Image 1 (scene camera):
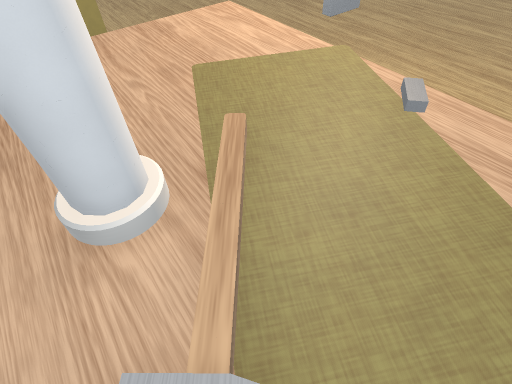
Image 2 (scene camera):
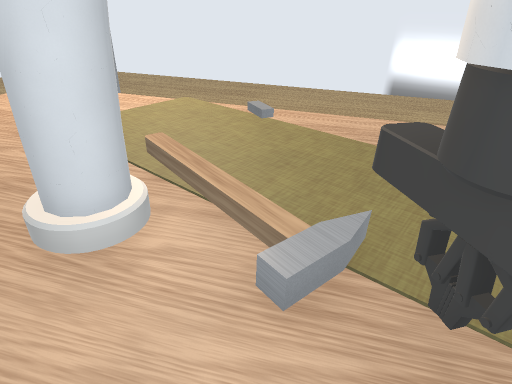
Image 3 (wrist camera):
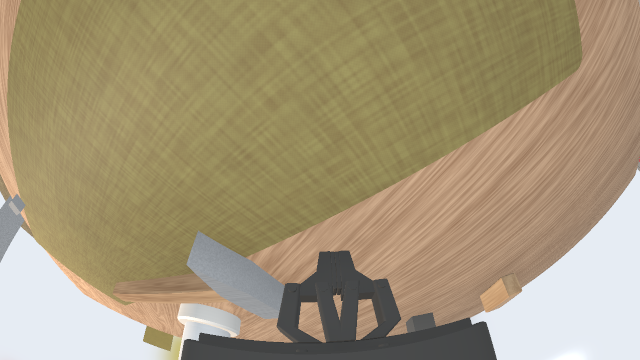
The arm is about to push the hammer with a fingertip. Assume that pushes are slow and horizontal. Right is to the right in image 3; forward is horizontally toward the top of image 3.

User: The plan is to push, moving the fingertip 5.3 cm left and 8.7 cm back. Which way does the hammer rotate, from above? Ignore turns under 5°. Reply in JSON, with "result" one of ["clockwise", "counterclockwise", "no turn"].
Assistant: {"result": "clockwise"}

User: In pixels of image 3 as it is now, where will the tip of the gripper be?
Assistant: (269, 305)
